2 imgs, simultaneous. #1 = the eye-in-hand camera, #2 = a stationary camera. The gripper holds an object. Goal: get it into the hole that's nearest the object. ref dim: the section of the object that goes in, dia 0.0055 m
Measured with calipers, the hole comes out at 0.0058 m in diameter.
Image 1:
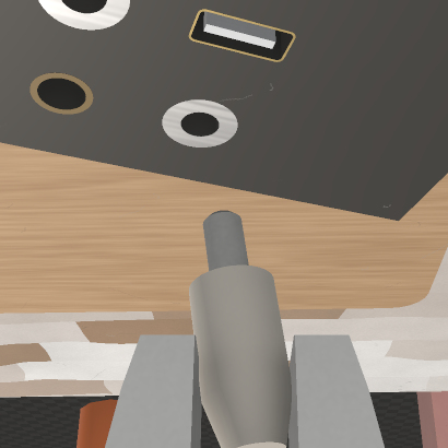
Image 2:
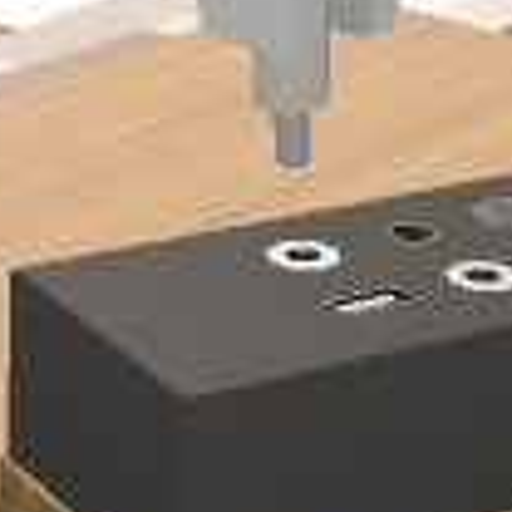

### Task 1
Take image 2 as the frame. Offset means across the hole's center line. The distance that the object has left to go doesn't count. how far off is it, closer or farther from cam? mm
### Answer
closer, 3 mm

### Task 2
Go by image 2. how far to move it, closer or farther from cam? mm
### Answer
farther, 3 mm

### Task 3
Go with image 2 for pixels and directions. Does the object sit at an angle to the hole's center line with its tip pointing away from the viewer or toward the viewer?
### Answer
away

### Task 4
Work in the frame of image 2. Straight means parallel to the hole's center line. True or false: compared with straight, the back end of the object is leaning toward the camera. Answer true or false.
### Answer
true

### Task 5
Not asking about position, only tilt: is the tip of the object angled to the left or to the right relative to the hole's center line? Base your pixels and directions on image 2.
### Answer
right

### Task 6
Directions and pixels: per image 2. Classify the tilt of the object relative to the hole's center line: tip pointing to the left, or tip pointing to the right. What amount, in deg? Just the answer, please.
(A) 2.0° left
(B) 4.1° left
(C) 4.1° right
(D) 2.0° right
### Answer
C

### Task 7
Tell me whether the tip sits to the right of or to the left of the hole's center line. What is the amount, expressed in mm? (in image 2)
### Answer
left, 2 mm

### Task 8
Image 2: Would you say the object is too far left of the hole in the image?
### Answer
Yes
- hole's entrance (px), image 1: [200, 124]
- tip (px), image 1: [221, 217]
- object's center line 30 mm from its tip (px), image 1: [251, 422]
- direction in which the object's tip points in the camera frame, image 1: [-0.14, -0.87, 0.48]
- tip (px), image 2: [293, 162]
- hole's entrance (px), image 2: [303, 255]
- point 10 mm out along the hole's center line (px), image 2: [306, 195]
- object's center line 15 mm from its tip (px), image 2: [291, 74]
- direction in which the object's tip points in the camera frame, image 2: [0.00, 0.91, 0.42]
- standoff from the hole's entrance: 16 mm
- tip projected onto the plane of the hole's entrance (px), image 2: [287, 260]
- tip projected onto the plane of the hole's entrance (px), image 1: [223, 126]
